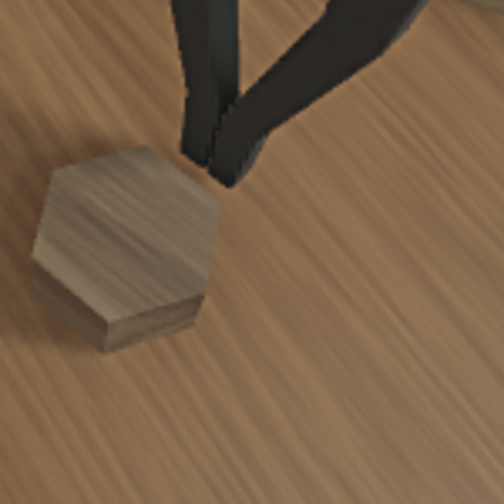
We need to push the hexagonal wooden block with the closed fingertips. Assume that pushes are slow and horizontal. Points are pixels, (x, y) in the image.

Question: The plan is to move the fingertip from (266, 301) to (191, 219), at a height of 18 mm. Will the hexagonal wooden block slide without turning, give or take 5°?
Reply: No
